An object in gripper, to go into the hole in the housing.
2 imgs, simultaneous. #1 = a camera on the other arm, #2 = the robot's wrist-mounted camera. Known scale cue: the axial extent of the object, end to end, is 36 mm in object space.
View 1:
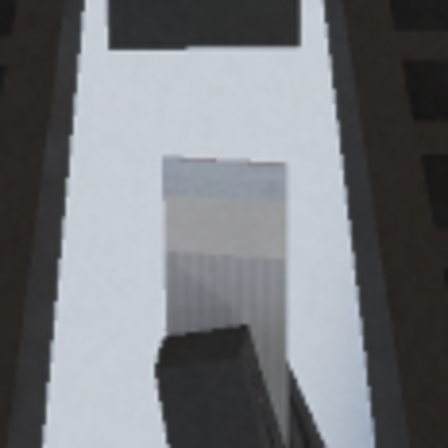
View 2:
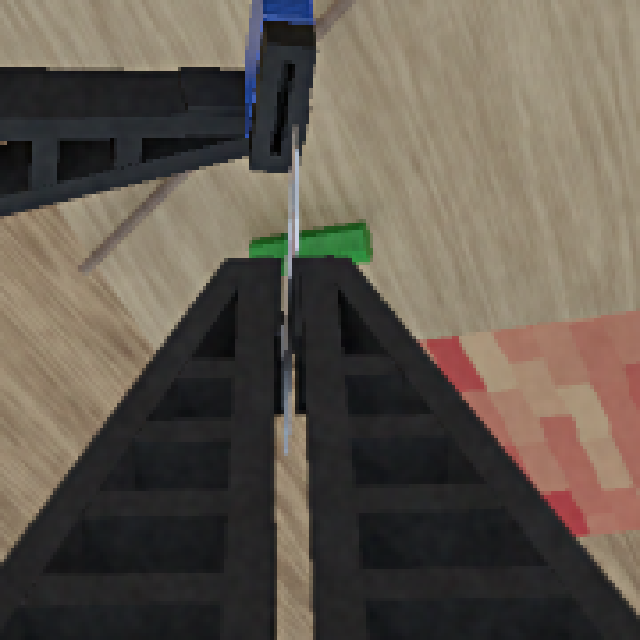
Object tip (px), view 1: (225, 160)
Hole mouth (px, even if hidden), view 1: (204, 34)
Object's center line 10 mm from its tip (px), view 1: (225, 254)
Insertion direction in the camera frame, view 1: [-0.01, -0.93, -0.36]
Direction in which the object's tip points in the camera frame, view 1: [-0.01, -0.96, -0.29]
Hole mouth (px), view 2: (282, 111)
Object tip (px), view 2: (296, 172)
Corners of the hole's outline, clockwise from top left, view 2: (284, 64), (293, 65), (280, 156), (271, 155)
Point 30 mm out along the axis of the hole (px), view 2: (295, 283)
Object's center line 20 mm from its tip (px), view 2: (290, 294)
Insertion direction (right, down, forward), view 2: [-0.02, -0.67, 0.74]
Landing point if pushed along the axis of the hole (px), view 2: (290, 98)
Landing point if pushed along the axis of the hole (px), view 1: (223, 31)
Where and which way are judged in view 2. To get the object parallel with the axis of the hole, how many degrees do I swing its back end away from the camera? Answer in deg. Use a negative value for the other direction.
0.8
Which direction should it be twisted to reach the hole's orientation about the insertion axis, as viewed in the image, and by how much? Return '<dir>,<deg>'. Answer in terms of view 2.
clockwise,8.2
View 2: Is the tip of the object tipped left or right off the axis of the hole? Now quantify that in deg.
4.4° right
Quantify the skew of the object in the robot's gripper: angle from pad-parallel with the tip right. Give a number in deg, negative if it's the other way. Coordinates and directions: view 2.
2.6
